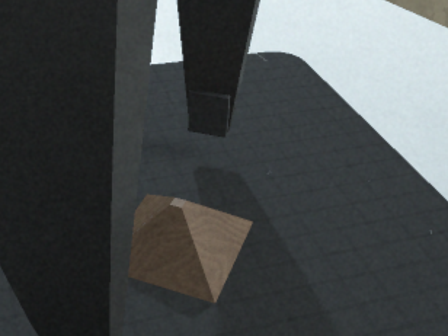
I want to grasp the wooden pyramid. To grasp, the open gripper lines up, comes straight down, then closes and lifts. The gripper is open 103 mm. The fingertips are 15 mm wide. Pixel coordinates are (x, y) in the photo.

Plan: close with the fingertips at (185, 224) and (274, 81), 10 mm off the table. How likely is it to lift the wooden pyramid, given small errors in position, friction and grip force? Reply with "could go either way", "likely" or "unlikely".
unlikely
